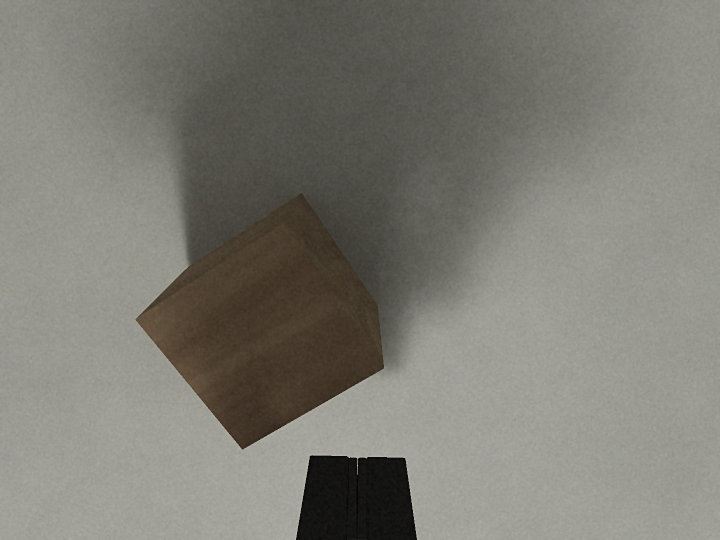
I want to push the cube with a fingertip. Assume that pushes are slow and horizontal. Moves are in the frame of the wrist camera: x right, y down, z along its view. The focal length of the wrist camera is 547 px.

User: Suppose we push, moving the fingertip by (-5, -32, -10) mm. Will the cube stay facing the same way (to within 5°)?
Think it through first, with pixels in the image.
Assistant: The push goes from (357, 469) to (335, 348).
In the image, it goes mostly up.
The center of mass is at (274, 311). Projected to the push's height, it's at (271, 319).
The push's line passes right of the center of mass.
Pushing up, right of the center of mass, turns it counterclockwise.
Answer: No

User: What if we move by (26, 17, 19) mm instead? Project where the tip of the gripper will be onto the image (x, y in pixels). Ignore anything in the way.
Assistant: (447, 504)
